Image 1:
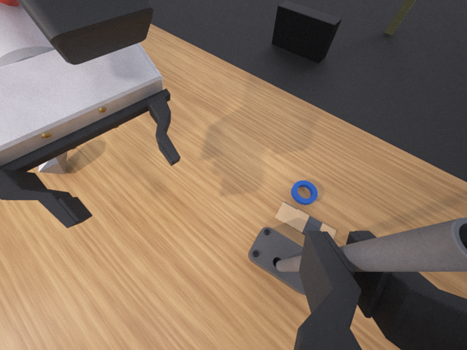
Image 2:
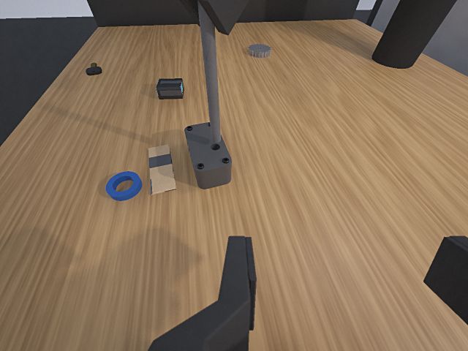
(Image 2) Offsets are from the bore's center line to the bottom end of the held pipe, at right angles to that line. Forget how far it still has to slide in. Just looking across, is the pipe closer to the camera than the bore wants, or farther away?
farther away
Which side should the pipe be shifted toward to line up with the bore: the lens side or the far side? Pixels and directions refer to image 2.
the lens side
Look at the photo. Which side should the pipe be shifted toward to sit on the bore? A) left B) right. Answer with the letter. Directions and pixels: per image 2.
A
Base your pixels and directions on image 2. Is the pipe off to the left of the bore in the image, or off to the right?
It's off to the right.
